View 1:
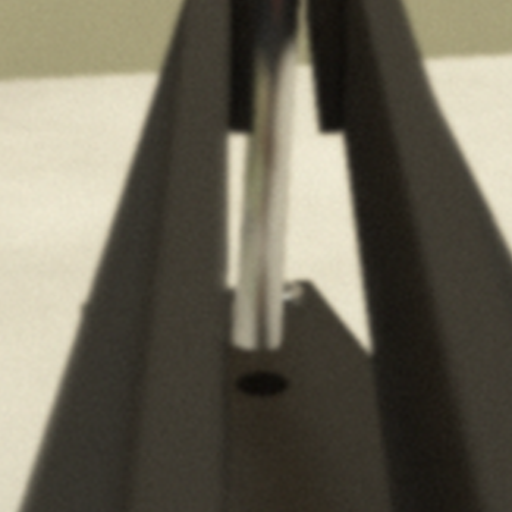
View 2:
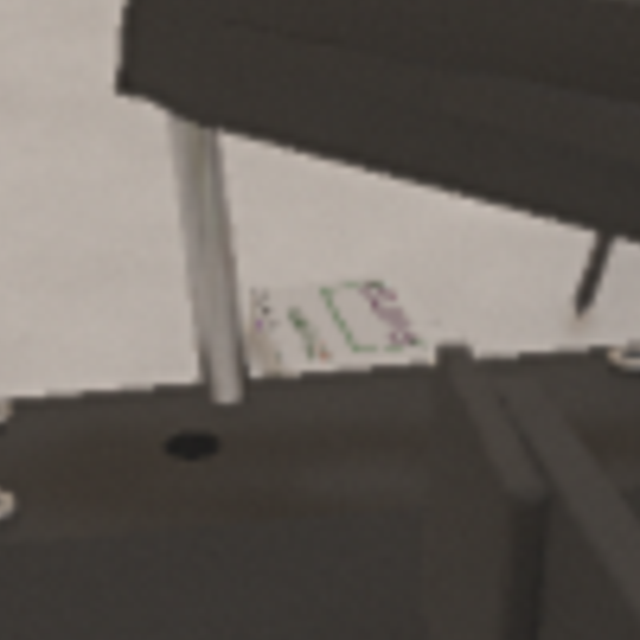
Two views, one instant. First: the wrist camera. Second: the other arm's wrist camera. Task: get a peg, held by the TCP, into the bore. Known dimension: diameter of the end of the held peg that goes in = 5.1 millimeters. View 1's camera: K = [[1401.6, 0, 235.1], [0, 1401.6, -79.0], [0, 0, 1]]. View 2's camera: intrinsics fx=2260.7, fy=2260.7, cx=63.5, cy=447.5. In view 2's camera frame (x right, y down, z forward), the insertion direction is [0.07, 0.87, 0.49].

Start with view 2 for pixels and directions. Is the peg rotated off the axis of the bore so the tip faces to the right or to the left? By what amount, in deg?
right, 4°
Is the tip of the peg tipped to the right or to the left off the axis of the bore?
right
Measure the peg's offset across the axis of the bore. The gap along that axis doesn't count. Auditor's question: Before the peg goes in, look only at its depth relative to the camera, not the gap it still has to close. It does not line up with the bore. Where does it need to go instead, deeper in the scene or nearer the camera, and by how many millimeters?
Deeper in the scene, 1 mm
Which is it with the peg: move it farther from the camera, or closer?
Move it farther from the camera, 1 mm.
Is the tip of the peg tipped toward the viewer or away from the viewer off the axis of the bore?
toward
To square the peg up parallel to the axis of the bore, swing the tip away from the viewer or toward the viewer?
away
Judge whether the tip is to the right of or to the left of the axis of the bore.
right
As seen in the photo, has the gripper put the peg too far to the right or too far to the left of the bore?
It has put it too far to the right.
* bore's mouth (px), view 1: [262, 383]
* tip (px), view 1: [256, 343]
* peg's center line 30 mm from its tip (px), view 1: [273, 65]
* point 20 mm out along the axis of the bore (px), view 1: [262, 209]
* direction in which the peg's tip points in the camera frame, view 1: [-0.06, 1.00, 0.05]
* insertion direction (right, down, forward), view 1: [0.00, 0.99, 0.14]
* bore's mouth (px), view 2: [192, 445]
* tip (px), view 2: [227, 394]
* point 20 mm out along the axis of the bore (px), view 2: [183, 272]
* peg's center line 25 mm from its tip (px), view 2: [198, 164]
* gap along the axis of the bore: 7 mm
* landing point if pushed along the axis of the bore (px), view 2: [229, 450]
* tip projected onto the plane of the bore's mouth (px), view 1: [256, 401]
